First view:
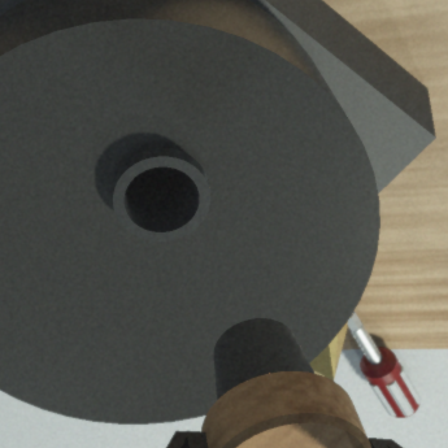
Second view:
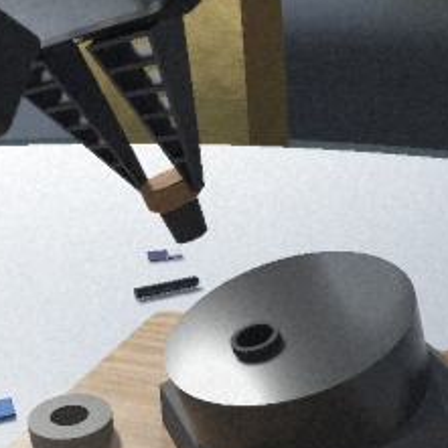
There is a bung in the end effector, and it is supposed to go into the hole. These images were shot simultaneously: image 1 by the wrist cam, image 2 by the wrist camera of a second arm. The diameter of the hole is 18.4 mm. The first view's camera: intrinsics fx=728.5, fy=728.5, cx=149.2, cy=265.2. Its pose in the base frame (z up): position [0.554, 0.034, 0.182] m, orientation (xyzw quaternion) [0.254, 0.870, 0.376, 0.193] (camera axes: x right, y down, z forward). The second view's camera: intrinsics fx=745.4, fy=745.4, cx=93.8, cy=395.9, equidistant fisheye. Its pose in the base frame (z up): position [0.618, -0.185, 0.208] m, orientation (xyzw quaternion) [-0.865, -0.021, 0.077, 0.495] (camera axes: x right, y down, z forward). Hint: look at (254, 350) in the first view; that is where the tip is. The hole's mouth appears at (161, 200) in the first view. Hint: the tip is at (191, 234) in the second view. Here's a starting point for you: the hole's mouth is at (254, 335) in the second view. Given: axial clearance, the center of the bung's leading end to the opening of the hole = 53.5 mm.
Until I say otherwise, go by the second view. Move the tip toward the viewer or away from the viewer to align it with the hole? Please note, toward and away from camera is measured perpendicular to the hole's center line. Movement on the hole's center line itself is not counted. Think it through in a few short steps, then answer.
The second view: tip at (191, 234), hole at (254, 335)
The first view: tip at (254, 350), hole at (161, 200)
Let g be the gap along the axis, d the offset away from the second view's camera, and s the offset to the right in the second view
s ≈ -10.4 mm
In the second view it looks 51.0 mm out along the axis: 0.85 g + 0.52 d + 0.01 s = 51.0
In the first view it looks 14.5 mm across the axis (right is positive): 0.6 d - 0.8 s = 14.5
Solving: g = 53.8 mm, d = 10.3 mm
So: toward

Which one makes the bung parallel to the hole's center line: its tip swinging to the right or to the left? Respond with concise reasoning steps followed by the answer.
Tip at (191, 234)
20 mm back along its center line: (173, 195)
If it were straight, that would be at (175, 195)
The difference has a component of 1.6 px to the left
At about 2.32 px/mm, that's 1.6 / 2.32 = 0.7 mm
Its rear end leans asin(0.7 / 20) = 2° that way, so its tip points to the right
So: left

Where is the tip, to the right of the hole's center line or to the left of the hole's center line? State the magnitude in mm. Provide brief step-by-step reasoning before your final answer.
Tip at (191, 234), hole at (254, 335)
Gap along the axis ≈ 53.5 mm
Pushed straight in, it lands at (229, 332)
Its miss has a component of 22.0 px to the left
Scale that way ≈ 2.13 px/mm
Offset = 22.0 / 2.13 = 10.3 mm
So: 10.3 mm left

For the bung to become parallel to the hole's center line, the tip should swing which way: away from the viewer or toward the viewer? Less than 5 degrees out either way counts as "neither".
neither
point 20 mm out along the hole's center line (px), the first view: (166, 246)
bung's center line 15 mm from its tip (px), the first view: (272, 410)
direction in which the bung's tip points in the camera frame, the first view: [-0.08, -0.58, 0.81]
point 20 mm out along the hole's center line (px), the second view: (241, 299)
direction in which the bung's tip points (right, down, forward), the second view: [0.43, 0.77, 0.47]
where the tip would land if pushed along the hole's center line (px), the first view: (221, 202)
